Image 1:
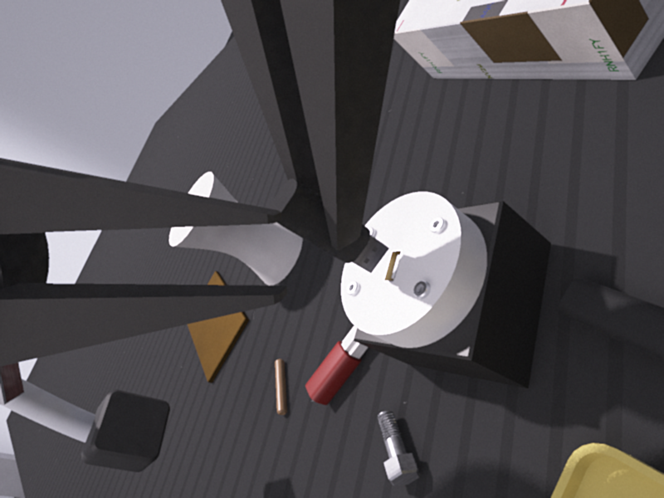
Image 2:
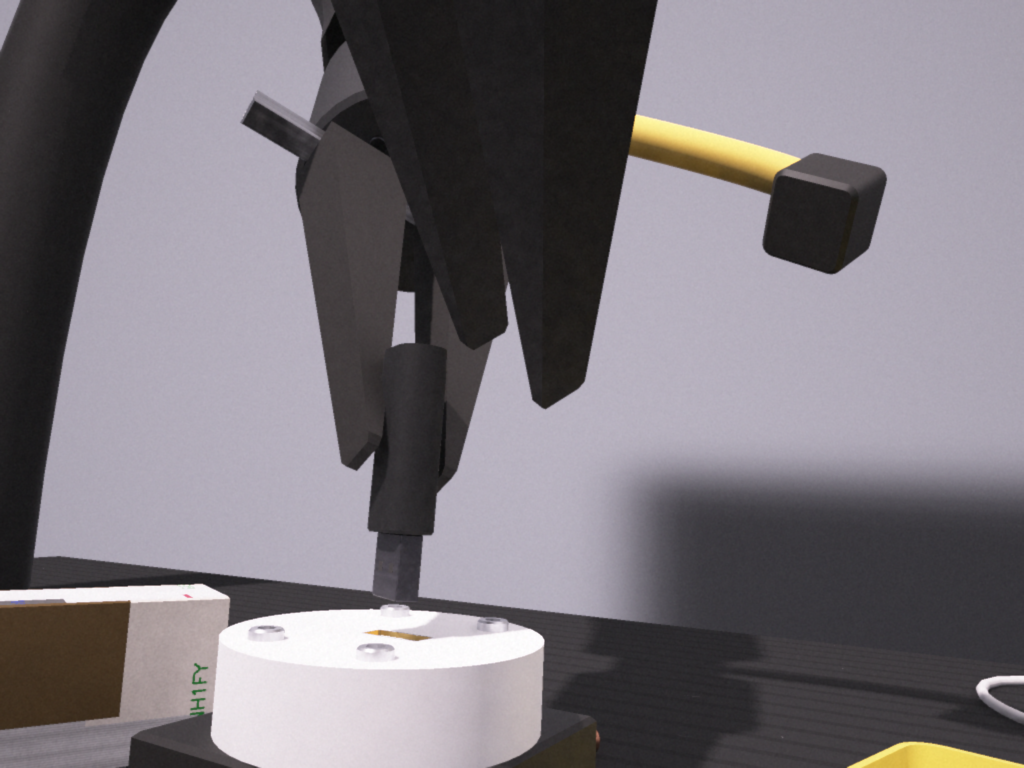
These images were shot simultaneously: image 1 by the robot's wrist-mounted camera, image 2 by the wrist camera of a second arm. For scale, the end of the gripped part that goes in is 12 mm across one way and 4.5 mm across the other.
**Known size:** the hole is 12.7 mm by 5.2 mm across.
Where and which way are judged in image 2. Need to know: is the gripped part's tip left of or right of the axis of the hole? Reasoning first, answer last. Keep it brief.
Tip at (394, 598), hole at (397, 635)
Gap along the axis ≈ 6.9 mm
Pushed straight in, it lands at (392, 636)
Its miss has a component of 5.2 px left
Scale that way ≈ 5.41 px/mm
Offset = 5.2 / 5.41 = 1.0 mm
=> left
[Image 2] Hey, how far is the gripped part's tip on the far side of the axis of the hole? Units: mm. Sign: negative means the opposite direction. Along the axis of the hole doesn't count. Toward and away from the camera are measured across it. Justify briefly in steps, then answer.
Image 2: tip at (394, 598), hole at (397, 635)
Image 1: tip at (377, 258), hole at (392, 265)
Let g be the gap along the axis, d the offset away from image 2's camera, and s the offset to the right in image 2
s ≈ -1.0 mm
In image 2 it looks 6.6 mm out along the axis: 0.98 g + 0.17 d = 6.6
In image 1 it looks 0.6 mm across the axis (down is positive): -0.87 d + 0.49 s = 0.6
Solving: g = 7.0 mm, d = -1.3 mm
=> -1.3
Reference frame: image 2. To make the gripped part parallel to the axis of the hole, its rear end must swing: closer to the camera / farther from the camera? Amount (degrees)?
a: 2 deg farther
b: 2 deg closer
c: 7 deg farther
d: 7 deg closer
b
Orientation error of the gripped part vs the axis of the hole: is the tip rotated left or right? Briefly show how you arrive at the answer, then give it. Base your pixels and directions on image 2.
Tip at (394, 598)
30 mm back along its center line: (408, 438)
If it were straight, that would be at (403, 438)
The difference has a component of 4.6 px right
At about 5.24 px/mm, that's 4.6 / 5.24 = 0.9 mm
Its rear end leans asin(0.9 / 30) = 2° that way, so its tip points left
=> left
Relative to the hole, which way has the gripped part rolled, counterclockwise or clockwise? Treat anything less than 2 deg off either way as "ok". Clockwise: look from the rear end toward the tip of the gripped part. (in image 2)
clockwise
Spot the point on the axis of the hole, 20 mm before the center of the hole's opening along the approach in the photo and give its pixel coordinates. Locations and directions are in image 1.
(356, 244)
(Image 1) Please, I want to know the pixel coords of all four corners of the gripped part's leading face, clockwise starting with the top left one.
(384, 243), (390, 248), (371, 274), (365, 268)
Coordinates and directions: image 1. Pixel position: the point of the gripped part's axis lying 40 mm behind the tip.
(299, 209)
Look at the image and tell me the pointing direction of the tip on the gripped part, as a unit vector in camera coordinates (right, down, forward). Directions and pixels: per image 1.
[0.71, 0.43, 0.56]
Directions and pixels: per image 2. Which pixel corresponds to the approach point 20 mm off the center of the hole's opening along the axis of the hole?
(403, 527)
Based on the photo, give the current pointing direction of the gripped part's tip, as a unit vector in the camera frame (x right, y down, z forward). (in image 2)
[-0.06, 0.98, -0.17]
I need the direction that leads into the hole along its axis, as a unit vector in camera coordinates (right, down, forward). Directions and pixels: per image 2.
[-0.04, 0.99, -0.13]
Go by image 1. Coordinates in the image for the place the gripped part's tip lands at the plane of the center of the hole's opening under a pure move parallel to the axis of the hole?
(389, 265)
